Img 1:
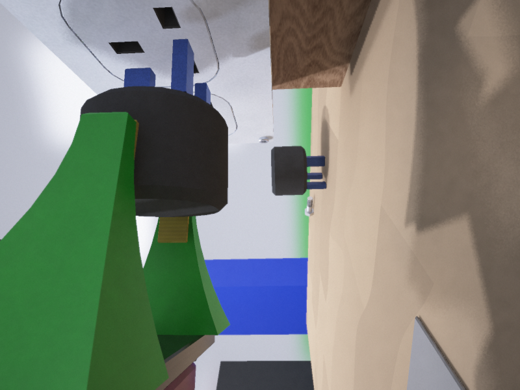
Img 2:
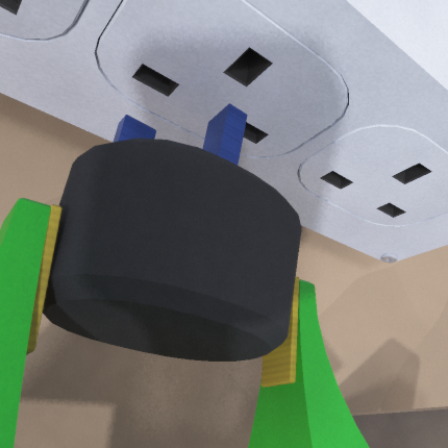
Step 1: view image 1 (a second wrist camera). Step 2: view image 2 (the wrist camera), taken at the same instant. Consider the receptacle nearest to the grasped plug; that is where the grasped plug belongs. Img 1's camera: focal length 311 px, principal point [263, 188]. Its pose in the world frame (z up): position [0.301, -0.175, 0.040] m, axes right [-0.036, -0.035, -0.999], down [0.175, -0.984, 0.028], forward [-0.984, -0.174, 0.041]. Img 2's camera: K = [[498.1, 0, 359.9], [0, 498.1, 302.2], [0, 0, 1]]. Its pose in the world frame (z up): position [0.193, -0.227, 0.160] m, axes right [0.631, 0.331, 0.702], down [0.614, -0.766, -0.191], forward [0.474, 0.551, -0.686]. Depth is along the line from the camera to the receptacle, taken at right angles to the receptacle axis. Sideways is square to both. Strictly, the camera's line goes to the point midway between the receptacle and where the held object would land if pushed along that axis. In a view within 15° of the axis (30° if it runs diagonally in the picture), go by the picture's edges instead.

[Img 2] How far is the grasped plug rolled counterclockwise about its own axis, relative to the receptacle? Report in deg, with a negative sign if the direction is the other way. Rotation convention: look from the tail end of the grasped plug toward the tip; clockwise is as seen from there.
0

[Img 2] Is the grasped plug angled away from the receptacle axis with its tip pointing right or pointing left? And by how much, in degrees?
right, 2°

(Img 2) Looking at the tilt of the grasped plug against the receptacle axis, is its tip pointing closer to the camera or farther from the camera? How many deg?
farther, 1°

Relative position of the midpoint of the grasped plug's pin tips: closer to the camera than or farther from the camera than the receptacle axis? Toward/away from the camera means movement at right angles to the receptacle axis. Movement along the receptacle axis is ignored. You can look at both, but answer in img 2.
farther

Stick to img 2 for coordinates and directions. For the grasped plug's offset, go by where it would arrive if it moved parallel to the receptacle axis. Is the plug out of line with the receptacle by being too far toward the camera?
No
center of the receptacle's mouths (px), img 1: [150, 46]
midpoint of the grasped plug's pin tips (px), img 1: [164, 69]
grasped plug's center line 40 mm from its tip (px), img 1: [158, 196]
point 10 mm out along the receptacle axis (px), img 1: [147, 74]
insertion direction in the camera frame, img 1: [-0.02, -0.97, 0.24]
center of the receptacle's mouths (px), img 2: [227, 86]
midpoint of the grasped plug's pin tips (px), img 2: [209, 132]
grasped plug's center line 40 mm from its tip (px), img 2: [169, 315]
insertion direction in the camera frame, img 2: [0.04, -0.95, 0.31]
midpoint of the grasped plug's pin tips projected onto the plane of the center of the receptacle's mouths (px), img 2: [214, 98]
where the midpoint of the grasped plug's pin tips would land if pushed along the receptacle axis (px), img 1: [166, 46]
